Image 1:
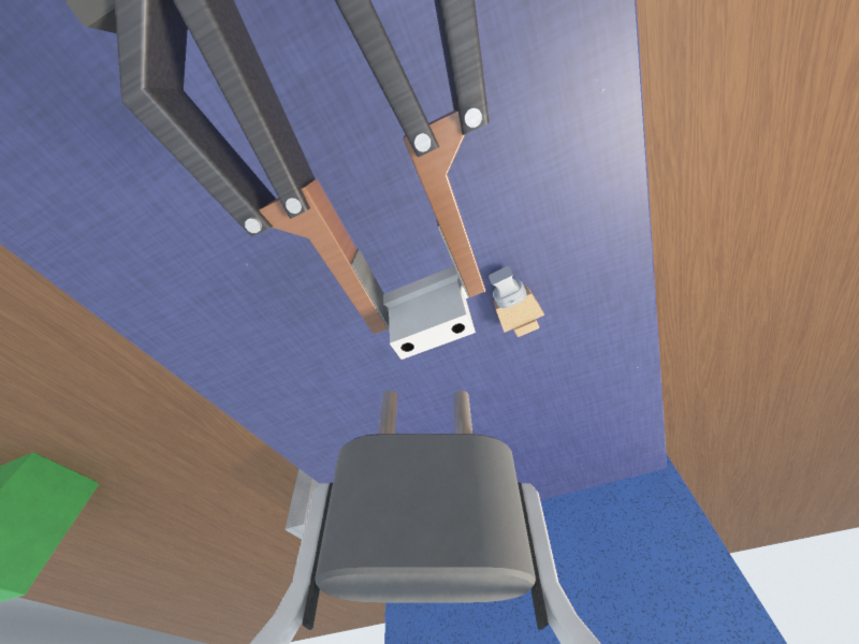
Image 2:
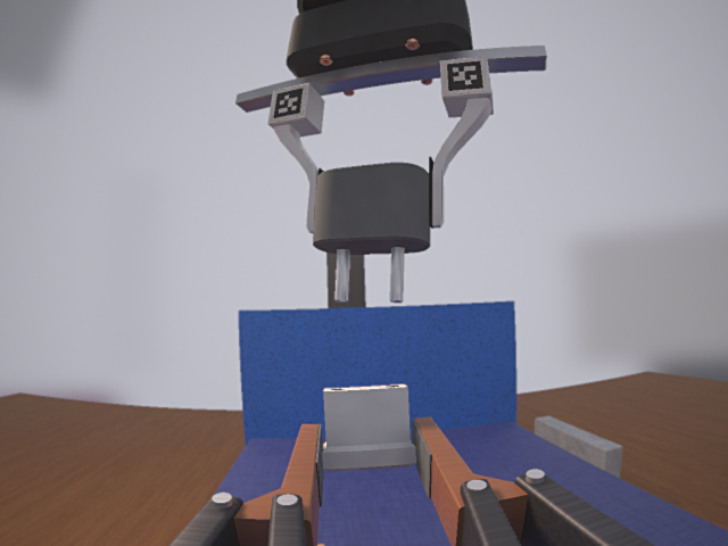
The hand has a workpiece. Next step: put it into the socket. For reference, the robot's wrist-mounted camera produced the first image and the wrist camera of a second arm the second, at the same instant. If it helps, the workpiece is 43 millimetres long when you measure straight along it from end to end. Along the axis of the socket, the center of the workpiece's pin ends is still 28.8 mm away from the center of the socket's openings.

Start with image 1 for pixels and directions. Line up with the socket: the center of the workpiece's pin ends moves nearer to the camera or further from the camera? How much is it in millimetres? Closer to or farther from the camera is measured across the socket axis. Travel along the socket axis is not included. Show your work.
Image 1: leading end at (425, 393), socket at (432, 338)
Image 2: leading end at (368, 302), socket at (365, 388)
Let g be the gap along the axis, d the offset away from image 1's camera, and s the offset to the right in image 1
s ≈ -4.5 mm
In image 1 it looks 14.7 mm out along the axis: 0.71 g + 0.7 d + 0.02 s = 14.7
In image 2 it looks 27.7 mm out along the axis: 0.99 g + 0.1 d + 0.03 s = 27.7
Solving: g = 28.9 mm, d = -8.2 mm
Answer: further, 8.2 mm

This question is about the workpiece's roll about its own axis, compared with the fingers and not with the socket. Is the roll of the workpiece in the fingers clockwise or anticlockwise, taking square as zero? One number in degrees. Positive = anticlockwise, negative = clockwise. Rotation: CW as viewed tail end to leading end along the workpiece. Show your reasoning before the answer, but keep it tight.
Across its leading end, its midline runs from (382, 393) to (468, 393)
Square in the fingers, that would run from (382, 393) to (468, 393)
So it's rolled about 0°
Answer: 0

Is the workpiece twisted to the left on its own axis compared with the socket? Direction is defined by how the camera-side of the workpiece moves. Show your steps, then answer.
Across its leading end, its midline runs from (382, 393) to (468, 393)
Matched to the socket, that would run from (387, 403) to (465, 383)
So it's rolled about 23° to the right
Answer: no

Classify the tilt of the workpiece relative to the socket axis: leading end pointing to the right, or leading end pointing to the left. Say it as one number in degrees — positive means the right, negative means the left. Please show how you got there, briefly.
Leading end at (425, 393)
30 mm back along its center line: (425, 511)
If it were straight, that would be at (438, 510)
The difference has a component of 13.6 px to the left
At about 4.77 px/mm, that's 13.6 / 4.77 = 2.9 mm
Its tail end leans asin(2.9 / 30) = 6° that way, so its leading end points to the right
Answer: 6
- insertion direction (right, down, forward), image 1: [-0.10, -0.66, 0.74]
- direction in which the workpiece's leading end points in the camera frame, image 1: [0.00, -0.67, 0.74]
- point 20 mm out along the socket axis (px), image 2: (362, 330)
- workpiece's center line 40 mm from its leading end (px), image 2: (372, 186)
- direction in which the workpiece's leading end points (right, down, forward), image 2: [-0.04, 0.99, -0.15]
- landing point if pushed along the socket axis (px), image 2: (372, 390)
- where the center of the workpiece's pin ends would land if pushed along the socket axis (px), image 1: (417, 322)

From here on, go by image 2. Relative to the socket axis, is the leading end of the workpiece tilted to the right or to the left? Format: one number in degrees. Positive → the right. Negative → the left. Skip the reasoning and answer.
-5
